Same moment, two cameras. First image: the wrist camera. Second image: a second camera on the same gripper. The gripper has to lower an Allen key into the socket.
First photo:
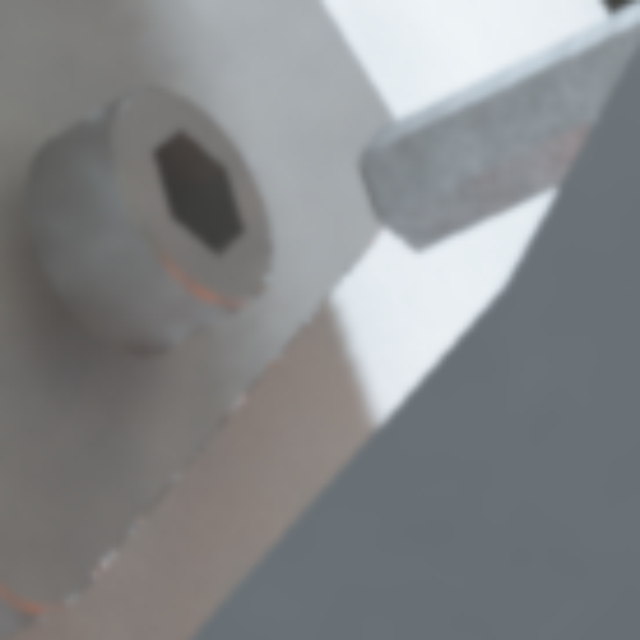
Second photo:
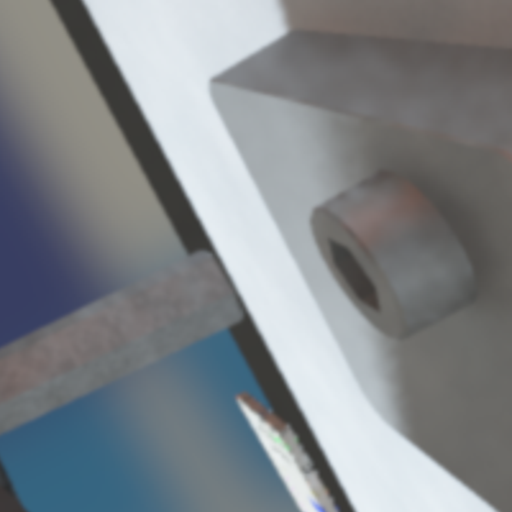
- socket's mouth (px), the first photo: (199, 191)
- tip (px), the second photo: (225, 282)
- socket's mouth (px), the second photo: (354, 275)
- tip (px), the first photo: (390, 194)
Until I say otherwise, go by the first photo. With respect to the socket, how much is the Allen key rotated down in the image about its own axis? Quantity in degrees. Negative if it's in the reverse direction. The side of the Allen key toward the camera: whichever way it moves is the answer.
6
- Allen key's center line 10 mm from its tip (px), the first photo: (525, 129)
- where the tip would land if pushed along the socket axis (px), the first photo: (247, 274)
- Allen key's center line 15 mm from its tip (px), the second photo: (89, 348)
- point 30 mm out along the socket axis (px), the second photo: (89, 417)
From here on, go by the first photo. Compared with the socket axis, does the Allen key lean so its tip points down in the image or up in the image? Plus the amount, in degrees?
4° up
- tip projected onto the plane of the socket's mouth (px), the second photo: (330, 224)
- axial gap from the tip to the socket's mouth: 0.0114 m
